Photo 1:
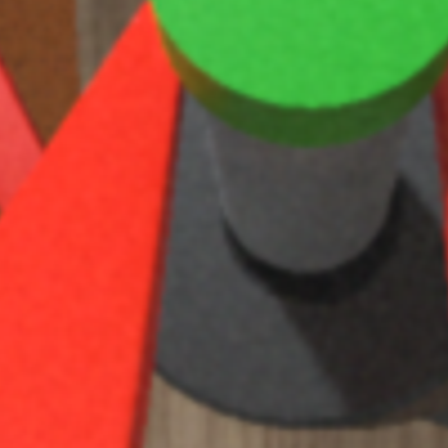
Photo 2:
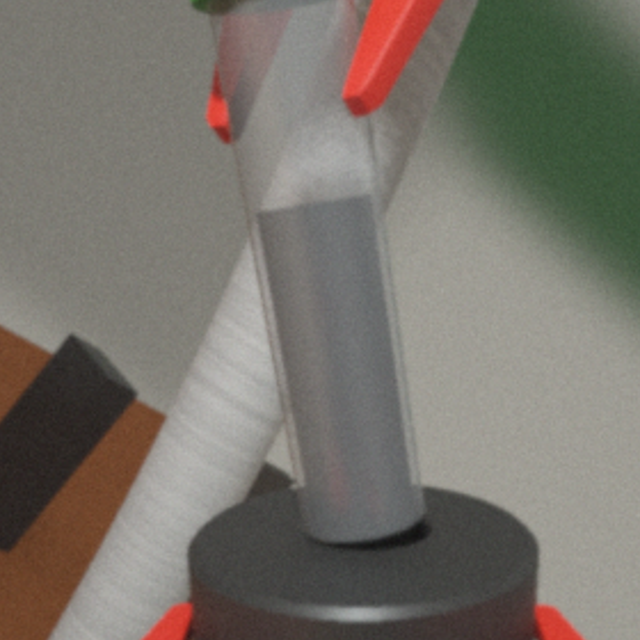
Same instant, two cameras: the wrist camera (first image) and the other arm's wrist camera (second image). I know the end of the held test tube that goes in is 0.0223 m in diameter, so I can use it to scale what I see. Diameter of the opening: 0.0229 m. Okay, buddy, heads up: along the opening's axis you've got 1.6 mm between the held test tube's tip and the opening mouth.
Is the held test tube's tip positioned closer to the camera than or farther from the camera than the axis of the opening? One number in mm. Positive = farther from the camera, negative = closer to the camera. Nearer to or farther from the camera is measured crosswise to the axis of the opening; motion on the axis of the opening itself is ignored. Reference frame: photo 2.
-2.9
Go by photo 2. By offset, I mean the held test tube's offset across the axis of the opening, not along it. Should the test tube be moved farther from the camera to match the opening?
Yes
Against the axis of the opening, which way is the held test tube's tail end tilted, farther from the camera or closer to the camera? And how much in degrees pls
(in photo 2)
farther, 1°
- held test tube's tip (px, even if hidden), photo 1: (305, 184)
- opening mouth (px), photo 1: (313, 208)
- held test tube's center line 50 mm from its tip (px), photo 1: (307, 93)
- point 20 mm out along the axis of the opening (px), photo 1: (293, 189)
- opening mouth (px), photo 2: (368, 525)
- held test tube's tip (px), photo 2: (364, 522)
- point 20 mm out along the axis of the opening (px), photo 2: (368, 420)
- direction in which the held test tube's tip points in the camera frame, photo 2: [0.15, 0.93, 0.32]
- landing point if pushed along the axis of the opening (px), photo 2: (364, 530)
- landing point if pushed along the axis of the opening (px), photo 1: (307, 186)
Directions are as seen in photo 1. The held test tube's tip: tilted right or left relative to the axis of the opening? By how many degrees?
left, 7°
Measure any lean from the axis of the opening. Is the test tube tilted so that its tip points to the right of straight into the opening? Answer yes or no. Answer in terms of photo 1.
no
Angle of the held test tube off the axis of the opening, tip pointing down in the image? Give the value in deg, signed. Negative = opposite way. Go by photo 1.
4
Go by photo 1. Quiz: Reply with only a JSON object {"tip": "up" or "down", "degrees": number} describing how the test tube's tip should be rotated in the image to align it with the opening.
{"tip": "up", "degrees": 4}
